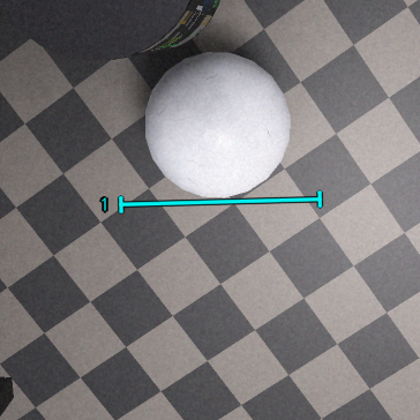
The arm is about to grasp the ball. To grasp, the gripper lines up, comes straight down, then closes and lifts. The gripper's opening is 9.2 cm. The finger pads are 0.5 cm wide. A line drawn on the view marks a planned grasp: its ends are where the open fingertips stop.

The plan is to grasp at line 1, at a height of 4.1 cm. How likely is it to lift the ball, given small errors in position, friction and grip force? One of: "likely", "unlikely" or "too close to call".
unlikely
